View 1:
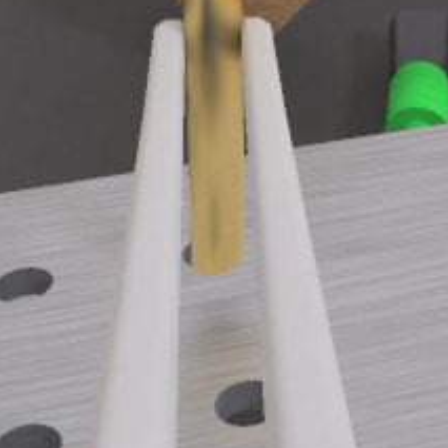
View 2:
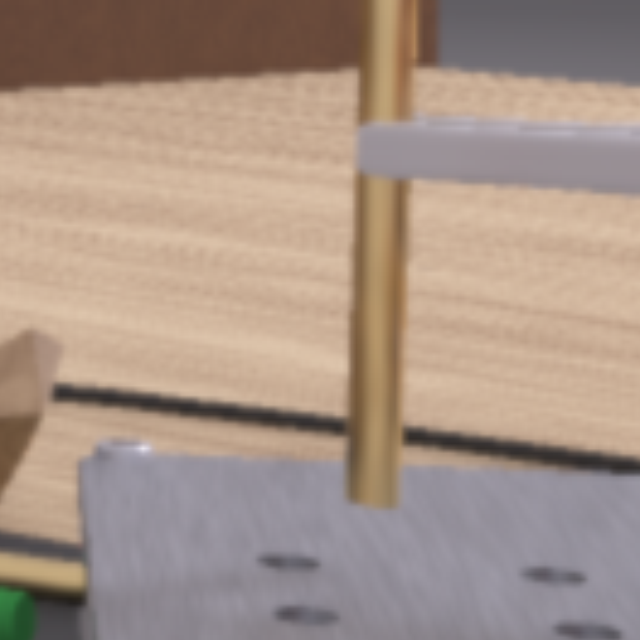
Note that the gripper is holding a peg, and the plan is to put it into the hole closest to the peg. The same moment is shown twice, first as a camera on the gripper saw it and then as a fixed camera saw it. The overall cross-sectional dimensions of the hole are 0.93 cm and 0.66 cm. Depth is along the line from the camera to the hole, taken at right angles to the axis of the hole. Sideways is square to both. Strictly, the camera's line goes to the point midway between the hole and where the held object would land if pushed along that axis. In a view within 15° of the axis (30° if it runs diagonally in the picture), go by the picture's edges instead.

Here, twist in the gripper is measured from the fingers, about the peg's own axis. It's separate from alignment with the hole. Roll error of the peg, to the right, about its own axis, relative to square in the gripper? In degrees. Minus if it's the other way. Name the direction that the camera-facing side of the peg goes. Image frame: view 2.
22
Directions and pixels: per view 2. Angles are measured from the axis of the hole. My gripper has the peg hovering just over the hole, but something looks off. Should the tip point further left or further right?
Further right.
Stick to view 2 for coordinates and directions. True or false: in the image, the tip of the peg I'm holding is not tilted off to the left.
False
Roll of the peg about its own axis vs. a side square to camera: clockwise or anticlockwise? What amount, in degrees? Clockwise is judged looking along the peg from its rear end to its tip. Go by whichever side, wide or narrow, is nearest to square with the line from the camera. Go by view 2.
Can't tell exactly from this view: probably between 5° clockwise and 24° anticlockwise. I'd look again from closer, or from another side.
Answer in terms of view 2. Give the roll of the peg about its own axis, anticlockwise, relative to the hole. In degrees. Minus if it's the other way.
12
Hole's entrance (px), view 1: (211, 252)
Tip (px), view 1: (218, 259)
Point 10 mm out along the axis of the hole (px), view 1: (209, 203)
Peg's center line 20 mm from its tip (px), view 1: (216, 156)
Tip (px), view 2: (371, 501)
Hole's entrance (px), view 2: (288, 562)
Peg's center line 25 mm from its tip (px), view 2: (379, 276)
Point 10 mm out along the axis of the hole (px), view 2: (287, 472)
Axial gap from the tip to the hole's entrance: 7 mm
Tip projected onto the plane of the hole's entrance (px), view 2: (372, 567)
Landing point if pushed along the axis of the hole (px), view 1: (218, 295)
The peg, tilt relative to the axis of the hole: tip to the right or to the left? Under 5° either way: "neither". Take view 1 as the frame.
neither
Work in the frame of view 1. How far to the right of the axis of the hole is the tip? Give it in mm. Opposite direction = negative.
1
